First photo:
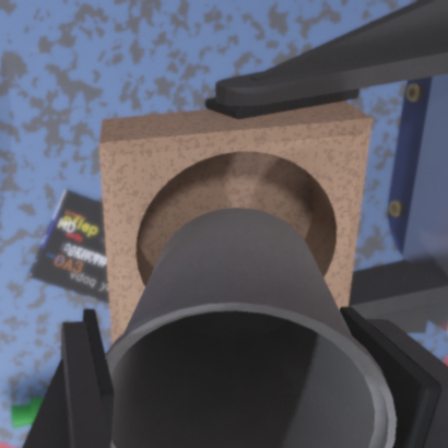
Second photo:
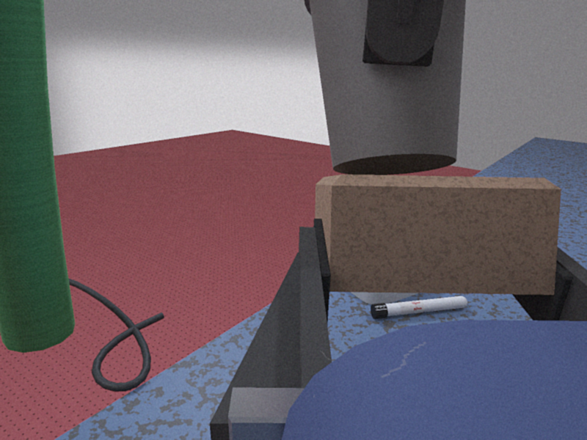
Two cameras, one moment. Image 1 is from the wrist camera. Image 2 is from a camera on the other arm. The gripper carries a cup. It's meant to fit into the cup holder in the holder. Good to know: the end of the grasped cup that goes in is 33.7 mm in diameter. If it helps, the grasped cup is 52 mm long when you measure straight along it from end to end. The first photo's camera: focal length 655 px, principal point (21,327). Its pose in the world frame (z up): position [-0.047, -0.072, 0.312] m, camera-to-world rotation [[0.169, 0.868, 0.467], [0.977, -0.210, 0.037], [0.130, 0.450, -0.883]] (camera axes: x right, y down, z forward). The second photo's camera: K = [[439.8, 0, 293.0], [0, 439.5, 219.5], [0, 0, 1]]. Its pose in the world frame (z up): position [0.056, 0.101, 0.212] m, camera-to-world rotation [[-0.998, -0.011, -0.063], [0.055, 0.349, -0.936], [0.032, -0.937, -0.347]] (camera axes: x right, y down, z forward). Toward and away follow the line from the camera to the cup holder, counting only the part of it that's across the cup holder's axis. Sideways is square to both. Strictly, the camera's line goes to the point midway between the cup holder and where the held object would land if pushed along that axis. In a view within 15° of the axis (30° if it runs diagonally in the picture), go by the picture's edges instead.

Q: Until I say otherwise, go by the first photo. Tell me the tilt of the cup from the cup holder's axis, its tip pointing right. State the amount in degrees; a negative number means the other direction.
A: 8
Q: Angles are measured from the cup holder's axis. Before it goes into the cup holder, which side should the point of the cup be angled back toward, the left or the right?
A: It should be angled back toward the left.
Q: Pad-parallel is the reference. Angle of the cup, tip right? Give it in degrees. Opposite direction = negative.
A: 15
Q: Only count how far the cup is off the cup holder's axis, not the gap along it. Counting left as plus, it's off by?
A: 2.3 mm
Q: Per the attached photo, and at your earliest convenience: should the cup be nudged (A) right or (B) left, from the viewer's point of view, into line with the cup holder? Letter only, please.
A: A
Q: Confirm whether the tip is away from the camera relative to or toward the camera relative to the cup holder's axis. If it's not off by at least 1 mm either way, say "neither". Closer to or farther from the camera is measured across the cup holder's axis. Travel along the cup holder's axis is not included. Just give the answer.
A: away
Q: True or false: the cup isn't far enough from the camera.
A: False
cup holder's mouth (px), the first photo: (233,247)
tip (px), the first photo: (232,278)
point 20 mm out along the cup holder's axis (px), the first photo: (247,286)
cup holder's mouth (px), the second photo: (414,177)
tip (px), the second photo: (392,166)
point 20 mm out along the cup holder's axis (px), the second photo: (416,105)
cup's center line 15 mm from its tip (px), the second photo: (390,113)
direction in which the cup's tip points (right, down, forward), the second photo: [0.03, 1.00, -0.05]
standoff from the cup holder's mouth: 3.1 mm
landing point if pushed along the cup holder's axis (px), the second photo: (392,177)
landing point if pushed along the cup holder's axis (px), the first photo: (230,272)
